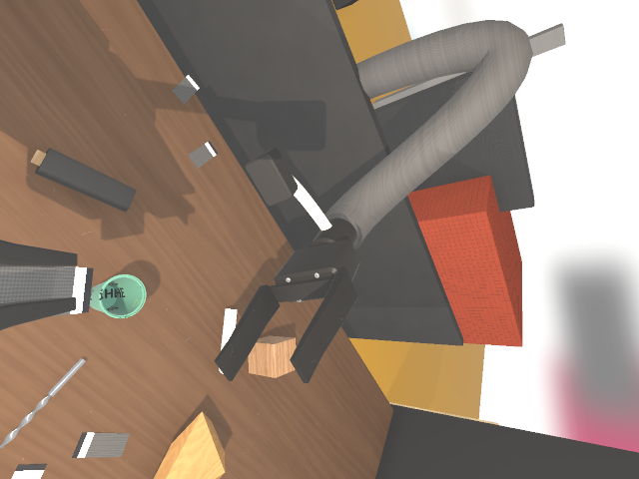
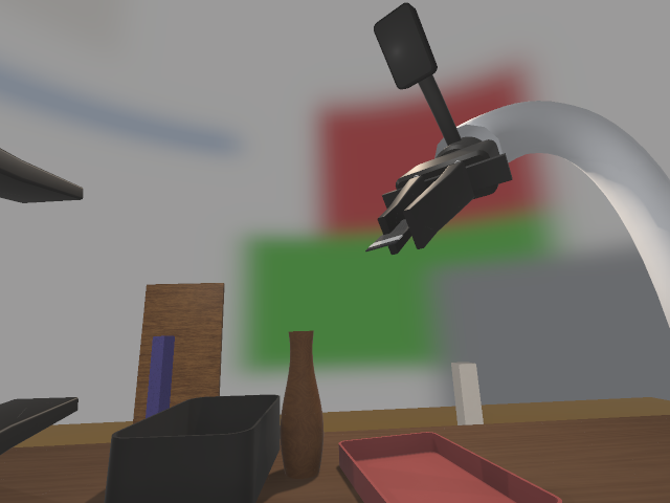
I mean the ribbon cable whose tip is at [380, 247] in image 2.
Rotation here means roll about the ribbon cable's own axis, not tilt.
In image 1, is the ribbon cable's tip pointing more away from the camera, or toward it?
Away
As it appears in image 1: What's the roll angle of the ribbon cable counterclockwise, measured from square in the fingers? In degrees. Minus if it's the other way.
-3
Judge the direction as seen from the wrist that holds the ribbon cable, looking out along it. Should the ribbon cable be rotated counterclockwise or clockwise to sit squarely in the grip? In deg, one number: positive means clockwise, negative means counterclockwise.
-3
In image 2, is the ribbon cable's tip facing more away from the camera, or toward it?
Toward
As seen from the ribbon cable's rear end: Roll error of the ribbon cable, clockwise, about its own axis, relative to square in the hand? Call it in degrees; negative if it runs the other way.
3
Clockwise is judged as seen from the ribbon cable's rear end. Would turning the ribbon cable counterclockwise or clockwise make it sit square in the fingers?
Counterclockwise
